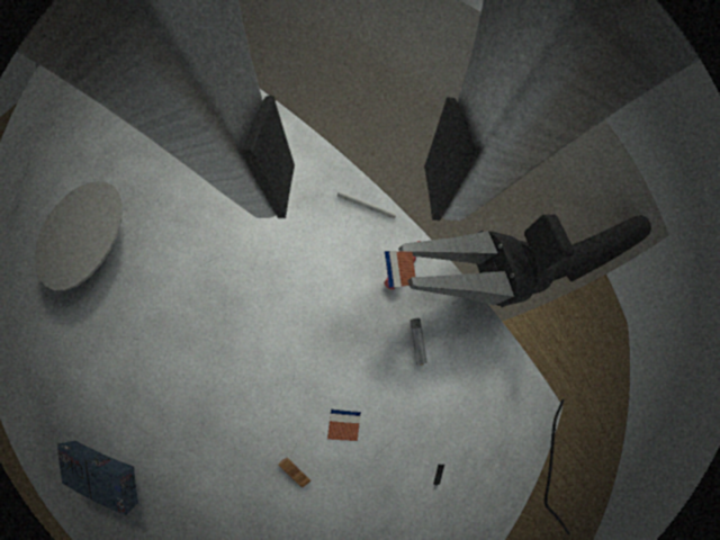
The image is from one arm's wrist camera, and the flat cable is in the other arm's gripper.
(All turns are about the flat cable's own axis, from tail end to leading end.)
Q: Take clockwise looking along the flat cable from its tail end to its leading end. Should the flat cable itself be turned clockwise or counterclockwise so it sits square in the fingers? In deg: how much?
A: clockwise, 15°
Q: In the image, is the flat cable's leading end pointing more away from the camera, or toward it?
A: toward
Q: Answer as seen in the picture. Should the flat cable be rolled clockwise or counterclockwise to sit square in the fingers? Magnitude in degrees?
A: counterclockwise, 15°
